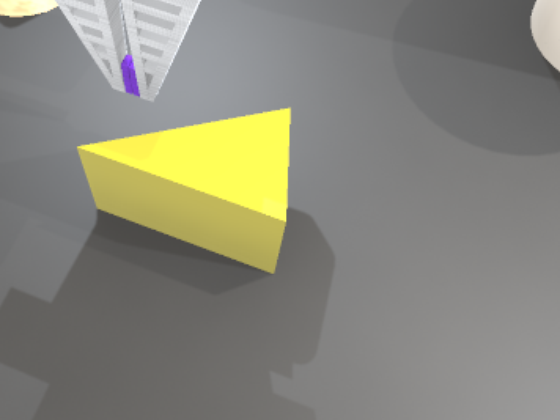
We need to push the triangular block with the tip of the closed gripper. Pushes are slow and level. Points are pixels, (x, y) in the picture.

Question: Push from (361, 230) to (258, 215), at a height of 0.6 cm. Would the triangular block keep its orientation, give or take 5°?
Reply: Yes.
